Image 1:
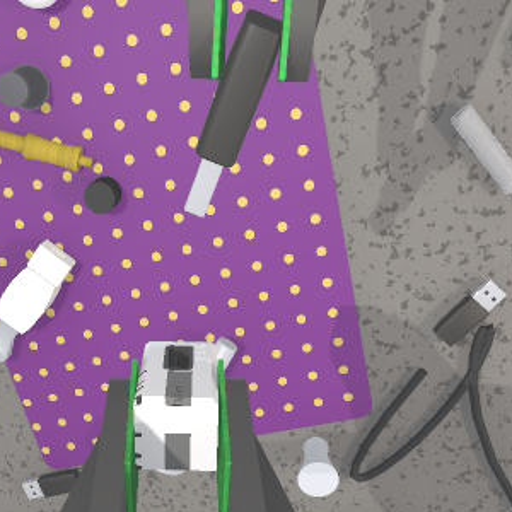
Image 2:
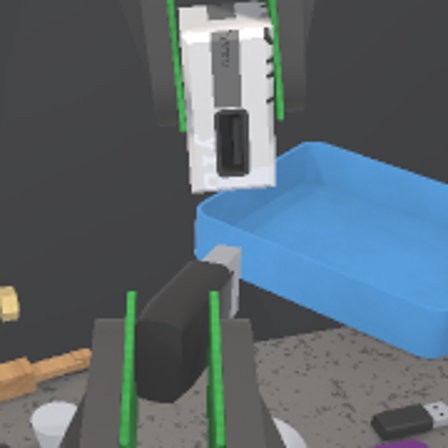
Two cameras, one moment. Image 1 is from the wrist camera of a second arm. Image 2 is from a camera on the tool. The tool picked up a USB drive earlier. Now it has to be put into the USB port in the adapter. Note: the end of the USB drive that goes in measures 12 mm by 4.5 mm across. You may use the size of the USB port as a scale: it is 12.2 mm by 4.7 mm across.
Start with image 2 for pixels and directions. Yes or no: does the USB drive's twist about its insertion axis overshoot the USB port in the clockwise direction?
Yes
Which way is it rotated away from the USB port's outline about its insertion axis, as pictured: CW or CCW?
CW
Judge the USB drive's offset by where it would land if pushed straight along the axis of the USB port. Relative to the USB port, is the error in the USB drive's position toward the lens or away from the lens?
Away from the lens
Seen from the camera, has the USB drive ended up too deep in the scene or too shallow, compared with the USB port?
Too deep
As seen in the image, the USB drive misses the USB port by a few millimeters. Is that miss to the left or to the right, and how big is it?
To the left, 4.0 mm
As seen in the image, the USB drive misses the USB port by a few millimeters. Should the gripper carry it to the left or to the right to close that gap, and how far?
To the right, 4.0 mm
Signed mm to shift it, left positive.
-4.0 mm
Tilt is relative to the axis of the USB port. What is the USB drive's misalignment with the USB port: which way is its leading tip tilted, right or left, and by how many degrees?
Right, 18 degrees
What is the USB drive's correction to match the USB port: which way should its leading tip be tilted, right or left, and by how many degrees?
Left, 18 degrees
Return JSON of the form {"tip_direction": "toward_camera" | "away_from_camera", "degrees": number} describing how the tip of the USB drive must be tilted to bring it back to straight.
{"tip_direction": "toward_camera", "degrees": 15}
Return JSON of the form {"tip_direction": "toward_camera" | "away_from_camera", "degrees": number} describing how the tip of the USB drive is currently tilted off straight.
{"tip_direction": "away_from_camera", "degrees": 15}
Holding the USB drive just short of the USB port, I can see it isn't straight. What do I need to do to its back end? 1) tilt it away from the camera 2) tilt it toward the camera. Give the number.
1
